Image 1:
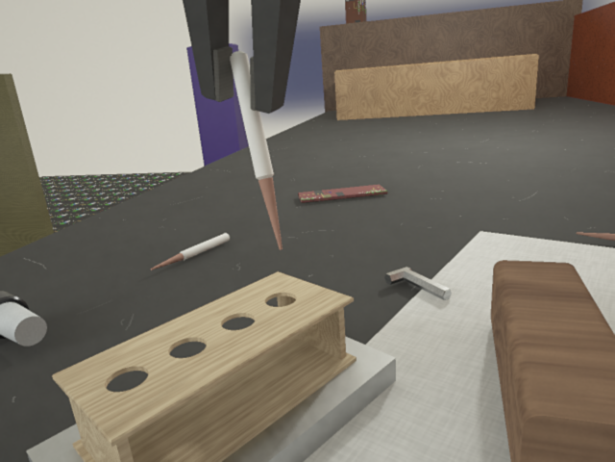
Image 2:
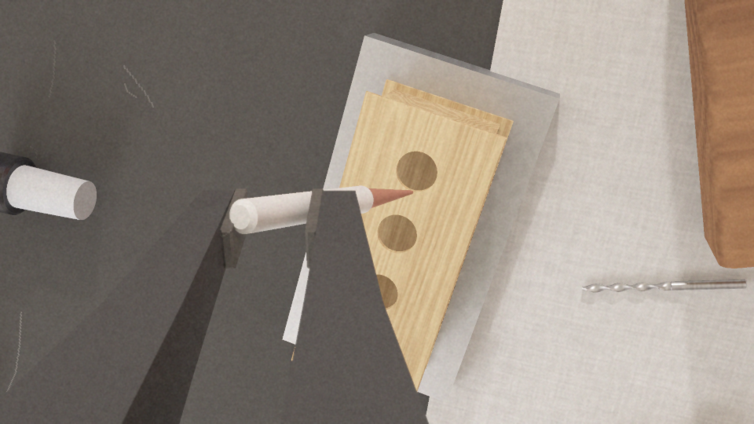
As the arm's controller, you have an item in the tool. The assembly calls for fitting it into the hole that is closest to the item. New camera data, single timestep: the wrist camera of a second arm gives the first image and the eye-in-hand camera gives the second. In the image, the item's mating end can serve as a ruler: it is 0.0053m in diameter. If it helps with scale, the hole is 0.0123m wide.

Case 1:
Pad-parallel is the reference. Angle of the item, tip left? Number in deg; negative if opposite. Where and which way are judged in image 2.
-28
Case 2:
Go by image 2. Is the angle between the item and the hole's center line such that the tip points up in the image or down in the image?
down
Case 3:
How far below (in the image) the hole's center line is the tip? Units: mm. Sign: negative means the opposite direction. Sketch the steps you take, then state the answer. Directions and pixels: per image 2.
Tip at [411, 192], hole at [416, 171]
Gap along the axis ≈ 20.9 mm
Pushed straight in, it lands at [425, 173]
Its miss has a component of 1.0 px down in the image
Scale that way ≈ 3.32 px/mm
Offset = 1.0 / 3.32 = 0.3 mm
Final answer: 0.3
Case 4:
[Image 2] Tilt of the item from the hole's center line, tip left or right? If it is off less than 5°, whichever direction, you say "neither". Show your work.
Tip at [411, 192]
50 mm back along its center line: [307, 207]
If it were straight, that would be at [364, 257]
The difference has a component of 59.7 px left
At about 4.66 px/mm, that's 59.7 / 4.66 = 12.8 mm
Its back end leans asin(12.8 / 50) = 15° that way, so its tip points right
Final answer: right
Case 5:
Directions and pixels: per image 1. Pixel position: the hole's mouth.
[280, 299]
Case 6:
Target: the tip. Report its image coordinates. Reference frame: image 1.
[281, 249]
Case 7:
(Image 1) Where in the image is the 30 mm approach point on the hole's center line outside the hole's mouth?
[272, 225]
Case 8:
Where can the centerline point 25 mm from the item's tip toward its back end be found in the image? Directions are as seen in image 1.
[266, 182]
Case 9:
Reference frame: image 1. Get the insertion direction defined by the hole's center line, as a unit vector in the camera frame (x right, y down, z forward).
[0.08, 0.95, 0.32]
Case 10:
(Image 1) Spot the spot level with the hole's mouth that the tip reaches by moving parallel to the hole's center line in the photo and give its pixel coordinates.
[286, 300]
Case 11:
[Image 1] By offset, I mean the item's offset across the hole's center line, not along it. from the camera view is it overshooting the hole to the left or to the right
to the right
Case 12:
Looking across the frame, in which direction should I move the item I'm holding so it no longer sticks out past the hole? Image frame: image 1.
To the left.
